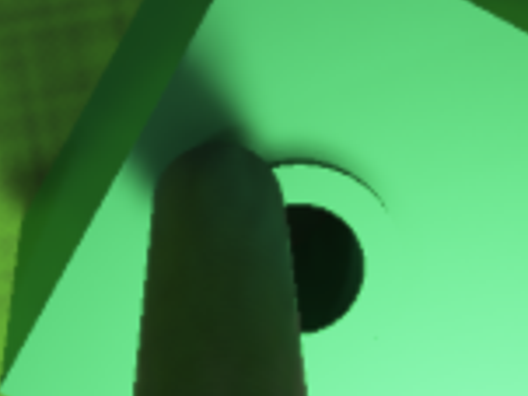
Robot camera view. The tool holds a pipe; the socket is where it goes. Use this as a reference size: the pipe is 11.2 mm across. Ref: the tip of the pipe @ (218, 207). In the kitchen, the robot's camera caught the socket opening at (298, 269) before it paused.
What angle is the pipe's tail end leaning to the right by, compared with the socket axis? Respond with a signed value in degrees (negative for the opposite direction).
-3

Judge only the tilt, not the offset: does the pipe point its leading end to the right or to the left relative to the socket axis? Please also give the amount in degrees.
right, 3°

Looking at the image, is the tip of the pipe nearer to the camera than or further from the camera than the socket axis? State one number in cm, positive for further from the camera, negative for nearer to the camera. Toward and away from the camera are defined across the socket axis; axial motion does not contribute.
-0.71

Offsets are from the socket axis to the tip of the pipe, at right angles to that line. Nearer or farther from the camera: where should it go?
farther

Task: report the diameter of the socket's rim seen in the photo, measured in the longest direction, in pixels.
135 px

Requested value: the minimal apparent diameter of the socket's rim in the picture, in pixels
130 px

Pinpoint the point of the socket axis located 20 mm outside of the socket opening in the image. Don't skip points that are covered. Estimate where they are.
(325, 354)

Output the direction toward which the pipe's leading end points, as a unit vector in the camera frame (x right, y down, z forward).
[-0.02, -0.08, 1.00]

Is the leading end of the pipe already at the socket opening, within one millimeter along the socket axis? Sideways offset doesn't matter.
yes

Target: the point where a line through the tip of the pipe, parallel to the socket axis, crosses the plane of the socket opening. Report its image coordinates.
(218, 206)
